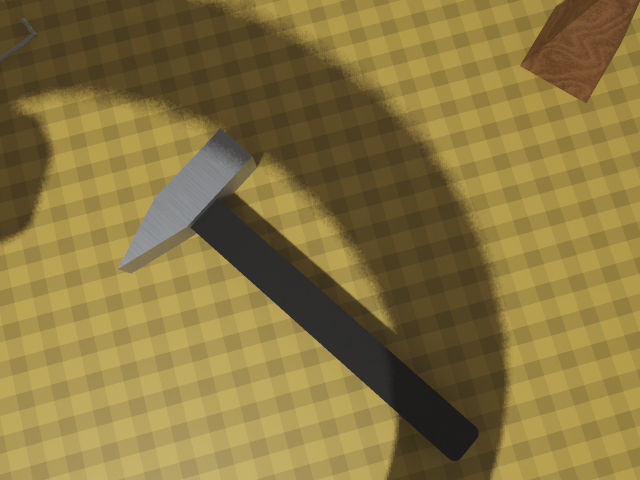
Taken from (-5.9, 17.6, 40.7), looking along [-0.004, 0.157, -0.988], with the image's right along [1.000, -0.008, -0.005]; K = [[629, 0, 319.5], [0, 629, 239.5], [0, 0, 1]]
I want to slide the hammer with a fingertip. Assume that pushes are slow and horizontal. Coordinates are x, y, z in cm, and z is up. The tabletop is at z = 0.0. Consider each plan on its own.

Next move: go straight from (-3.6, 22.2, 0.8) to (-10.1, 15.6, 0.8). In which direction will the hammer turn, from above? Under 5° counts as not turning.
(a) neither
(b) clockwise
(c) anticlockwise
b

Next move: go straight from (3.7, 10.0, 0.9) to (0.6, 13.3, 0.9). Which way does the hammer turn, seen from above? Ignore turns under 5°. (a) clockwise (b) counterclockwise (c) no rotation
c
